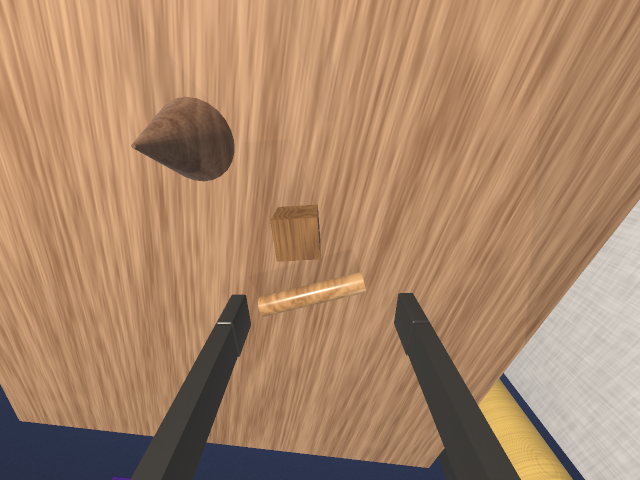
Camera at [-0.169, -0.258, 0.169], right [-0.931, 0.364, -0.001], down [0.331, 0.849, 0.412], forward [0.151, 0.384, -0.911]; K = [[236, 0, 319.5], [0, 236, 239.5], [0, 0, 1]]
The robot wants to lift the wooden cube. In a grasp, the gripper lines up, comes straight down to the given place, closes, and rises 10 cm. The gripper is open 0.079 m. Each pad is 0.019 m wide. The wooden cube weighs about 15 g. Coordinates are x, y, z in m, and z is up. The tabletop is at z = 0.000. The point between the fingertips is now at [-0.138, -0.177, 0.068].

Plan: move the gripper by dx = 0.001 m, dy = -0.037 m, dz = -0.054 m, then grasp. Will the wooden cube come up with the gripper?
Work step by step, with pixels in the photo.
Open fingertips: [244, 217] and [358, 215]
Their height above the table: 0.014 m
Way in: clear.
The fingers overlap it by 0.016 m from their tips.
Width at the pads: 0.029 m
Once gripped, the pads press on it head-on.
Weight: about 15 g
Center of mass: [298, 231], 0.011 m horizontally from the middle of where it's gripped
The pads can hold that.
Answer: Yes
